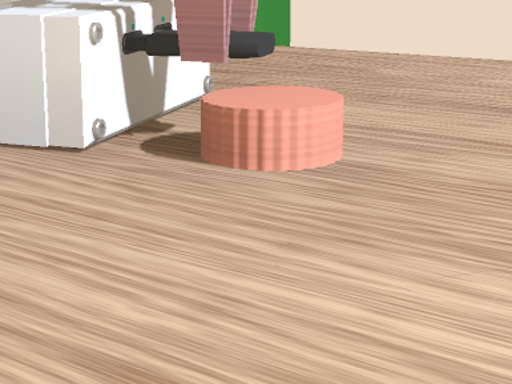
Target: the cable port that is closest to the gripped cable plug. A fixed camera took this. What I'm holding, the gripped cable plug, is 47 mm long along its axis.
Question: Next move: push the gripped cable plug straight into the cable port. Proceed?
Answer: Yes. It's lined up and straight, so push it straight in.
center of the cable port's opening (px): [132, 42]
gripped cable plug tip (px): [133, 42]
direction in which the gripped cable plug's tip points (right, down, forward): [-0.85, -0.09, 0.52]
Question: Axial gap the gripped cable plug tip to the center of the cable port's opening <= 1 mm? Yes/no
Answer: yes
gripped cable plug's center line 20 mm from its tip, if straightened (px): [188, 43]
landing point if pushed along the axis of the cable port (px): [132, 42]
